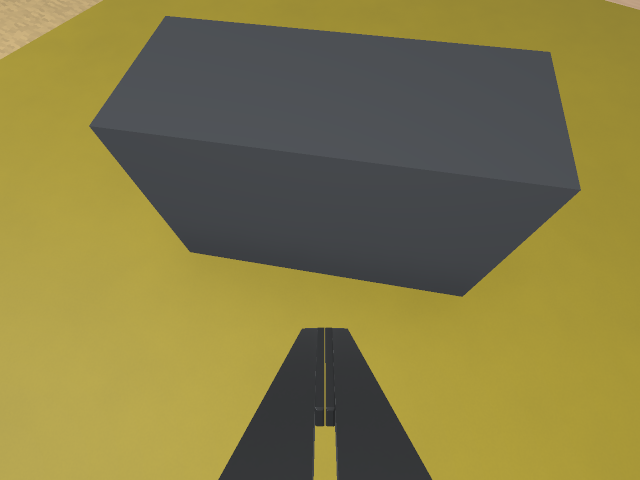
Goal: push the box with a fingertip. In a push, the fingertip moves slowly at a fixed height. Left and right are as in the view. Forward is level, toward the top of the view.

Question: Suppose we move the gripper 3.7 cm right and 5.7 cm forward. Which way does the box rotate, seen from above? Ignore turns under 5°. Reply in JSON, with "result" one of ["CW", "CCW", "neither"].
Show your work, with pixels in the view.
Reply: The push goes from (324, 334) to (416, 188).
In the view, it goes mostly up.
The center of mass is at (331, 173). Projected to the push's height, it's at (332, 166).
The push's line passes right of the center of mass.
Pushing up, right of the center of mass, turns it counterclockwise.
Answer: {"result": "CCW"}

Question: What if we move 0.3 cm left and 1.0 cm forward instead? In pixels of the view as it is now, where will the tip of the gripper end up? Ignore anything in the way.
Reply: (314, 302)

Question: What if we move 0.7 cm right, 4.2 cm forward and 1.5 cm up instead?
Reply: (343, 196)

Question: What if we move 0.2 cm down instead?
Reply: (324, 335)

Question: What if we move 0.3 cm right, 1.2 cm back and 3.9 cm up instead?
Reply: (342, 349)

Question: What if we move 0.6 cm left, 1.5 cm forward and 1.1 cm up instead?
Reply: (305, 278)

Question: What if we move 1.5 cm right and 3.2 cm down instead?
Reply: (362, 351)

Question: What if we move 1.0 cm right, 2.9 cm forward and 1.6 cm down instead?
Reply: (348, 269)
